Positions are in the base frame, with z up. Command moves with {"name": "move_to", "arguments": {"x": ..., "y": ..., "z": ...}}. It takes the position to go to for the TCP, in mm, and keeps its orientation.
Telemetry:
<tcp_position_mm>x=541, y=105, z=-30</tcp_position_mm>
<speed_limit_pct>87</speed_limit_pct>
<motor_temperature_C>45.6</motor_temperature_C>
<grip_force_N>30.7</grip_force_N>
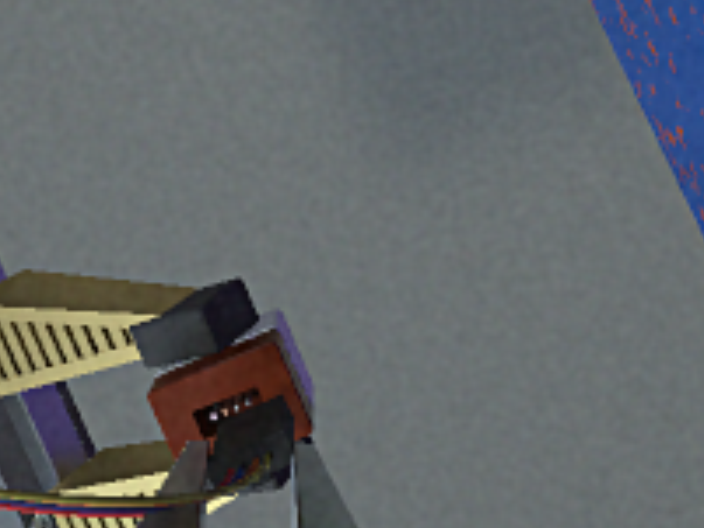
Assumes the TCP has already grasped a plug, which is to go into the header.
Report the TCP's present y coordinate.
105 mm
